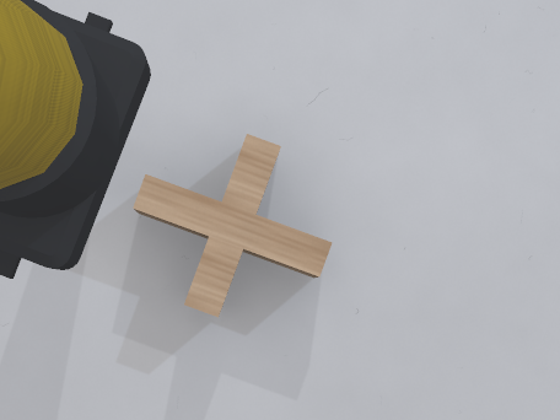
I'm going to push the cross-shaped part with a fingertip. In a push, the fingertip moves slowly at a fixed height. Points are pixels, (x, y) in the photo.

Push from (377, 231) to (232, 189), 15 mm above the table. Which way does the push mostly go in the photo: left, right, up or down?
left

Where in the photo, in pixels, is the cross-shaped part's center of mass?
(232, 227)

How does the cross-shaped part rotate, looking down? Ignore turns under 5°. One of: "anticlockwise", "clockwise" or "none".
anticlockwise
